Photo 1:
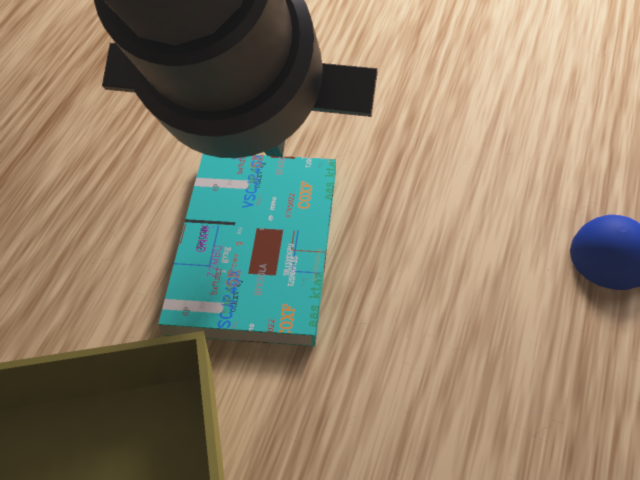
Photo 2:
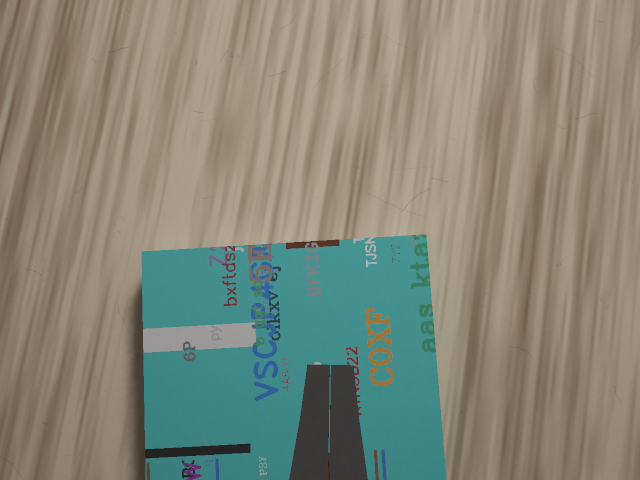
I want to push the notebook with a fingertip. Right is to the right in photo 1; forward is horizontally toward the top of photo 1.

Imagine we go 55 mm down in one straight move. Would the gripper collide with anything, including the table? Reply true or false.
true
